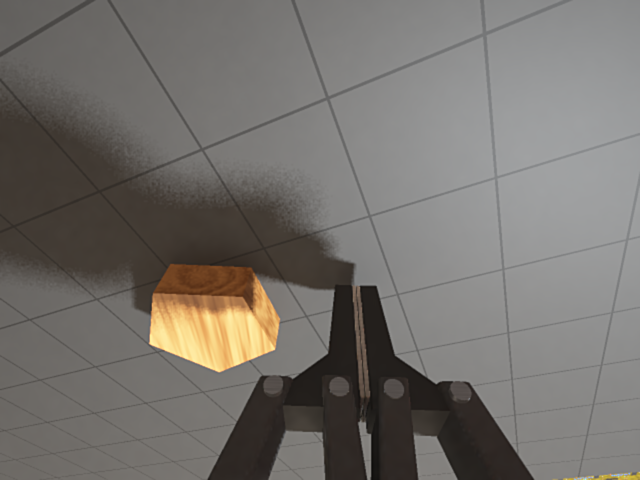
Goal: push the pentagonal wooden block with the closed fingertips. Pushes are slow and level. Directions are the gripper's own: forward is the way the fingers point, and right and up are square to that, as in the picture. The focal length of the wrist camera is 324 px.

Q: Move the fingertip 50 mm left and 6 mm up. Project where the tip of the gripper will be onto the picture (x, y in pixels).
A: (202, 281)

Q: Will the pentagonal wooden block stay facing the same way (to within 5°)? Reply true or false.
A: false
